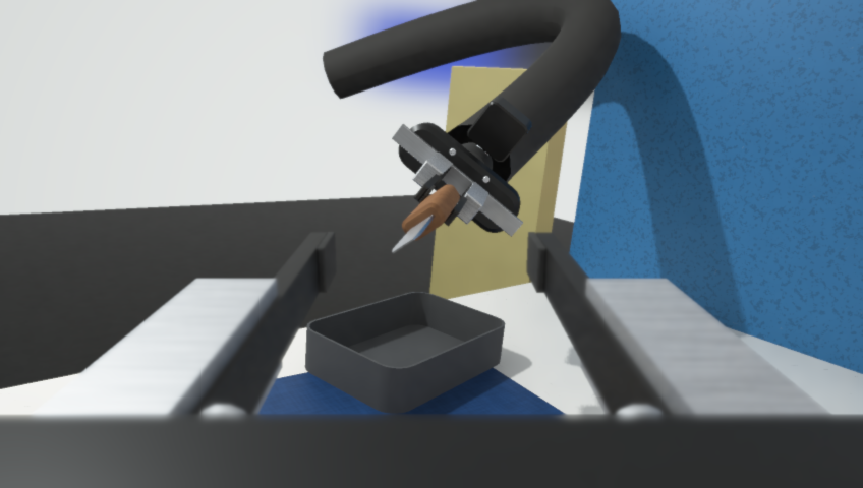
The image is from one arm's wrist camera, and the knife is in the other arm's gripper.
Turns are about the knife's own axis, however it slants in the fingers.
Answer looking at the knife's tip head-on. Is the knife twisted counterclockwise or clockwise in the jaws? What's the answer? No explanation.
clockwise

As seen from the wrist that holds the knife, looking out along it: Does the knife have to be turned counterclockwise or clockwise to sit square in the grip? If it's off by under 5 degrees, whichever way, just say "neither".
clockwise
